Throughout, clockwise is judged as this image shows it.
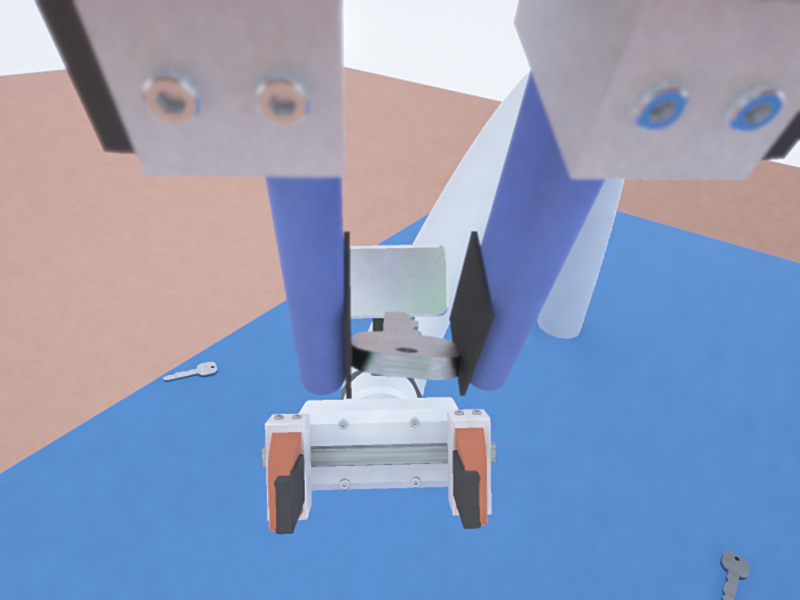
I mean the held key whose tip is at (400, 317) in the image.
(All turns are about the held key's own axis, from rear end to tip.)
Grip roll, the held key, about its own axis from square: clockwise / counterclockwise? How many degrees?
clockwise, 6°
